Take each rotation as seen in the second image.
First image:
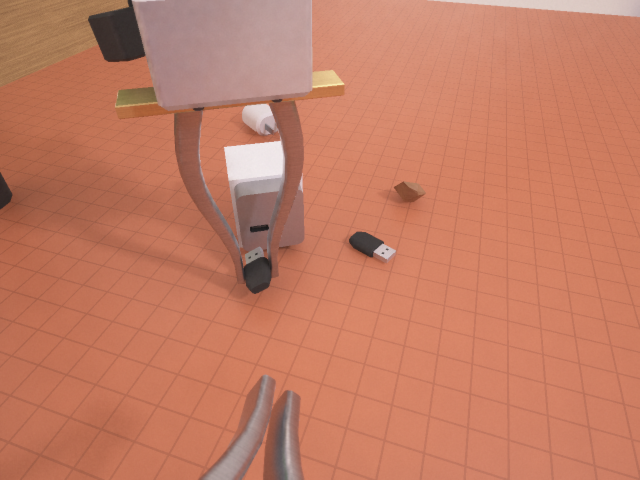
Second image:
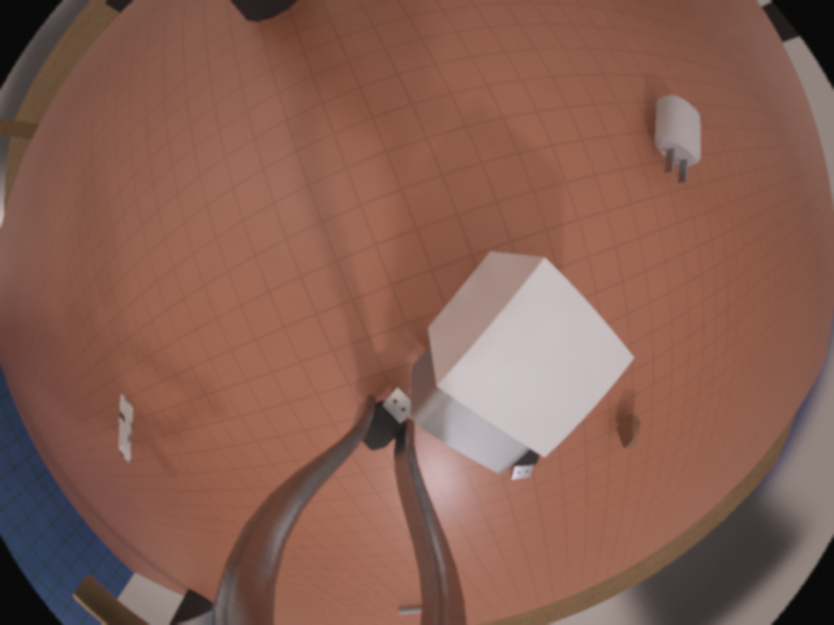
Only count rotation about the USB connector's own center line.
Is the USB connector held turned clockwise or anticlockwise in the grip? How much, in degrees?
26 deg clockwise
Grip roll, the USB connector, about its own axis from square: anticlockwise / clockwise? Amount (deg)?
26 deg clockwise
